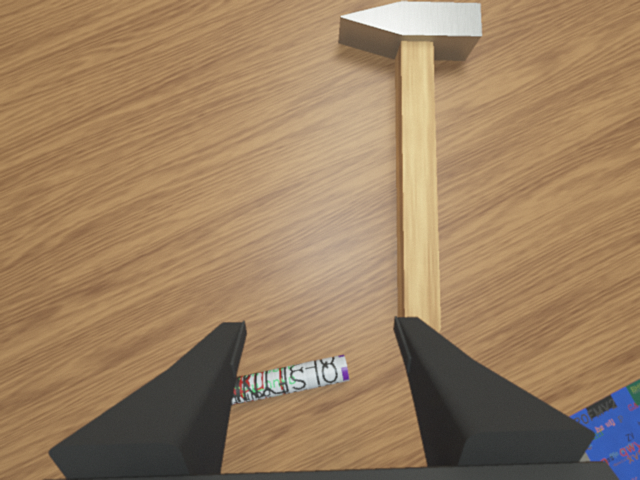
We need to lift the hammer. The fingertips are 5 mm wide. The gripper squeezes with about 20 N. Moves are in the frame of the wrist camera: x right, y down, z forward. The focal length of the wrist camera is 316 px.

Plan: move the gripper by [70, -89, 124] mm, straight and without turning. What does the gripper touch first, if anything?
Nothing

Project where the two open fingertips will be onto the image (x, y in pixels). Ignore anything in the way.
[386, 152] and [451, 150]

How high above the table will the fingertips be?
8 mm

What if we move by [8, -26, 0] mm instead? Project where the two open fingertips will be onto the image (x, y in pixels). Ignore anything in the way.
[271, 244] and [419, 240]

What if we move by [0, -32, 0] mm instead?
[247, 223] and [394, 219]

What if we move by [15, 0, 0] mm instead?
[295, 326] and [442, 322]

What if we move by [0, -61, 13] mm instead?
[254, 142] and [385, 139]

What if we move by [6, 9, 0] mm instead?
[266, 356] and [413, 352]

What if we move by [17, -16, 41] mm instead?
[307, 265] and [411, 262]

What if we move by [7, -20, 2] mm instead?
[268, 261] and [412, 257]
